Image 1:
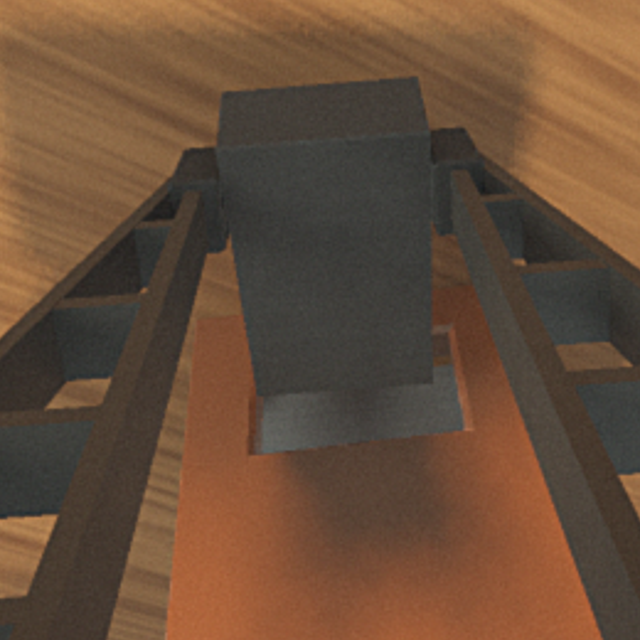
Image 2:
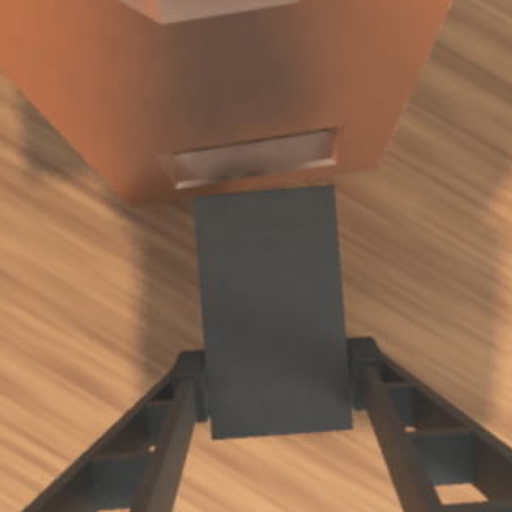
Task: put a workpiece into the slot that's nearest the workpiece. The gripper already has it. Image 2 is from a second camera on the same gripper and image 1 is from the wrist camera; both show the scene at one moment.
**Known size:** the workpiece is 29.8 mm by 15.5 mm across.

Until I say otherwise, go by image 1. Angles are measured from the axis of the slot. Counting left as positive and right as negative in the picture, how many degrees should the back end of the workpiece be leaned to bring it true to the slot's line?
4°
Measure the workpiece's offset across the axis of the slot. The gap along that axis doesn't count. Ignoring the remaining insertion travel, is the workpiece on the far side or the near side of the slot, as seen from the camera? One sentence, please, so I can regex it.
It is on the near side.
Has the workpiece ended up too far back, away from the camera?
No
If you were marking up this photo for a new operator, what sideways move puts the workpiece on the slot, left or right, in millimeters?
Right, 1.3 mm
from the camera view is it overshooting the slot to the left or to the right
to the left
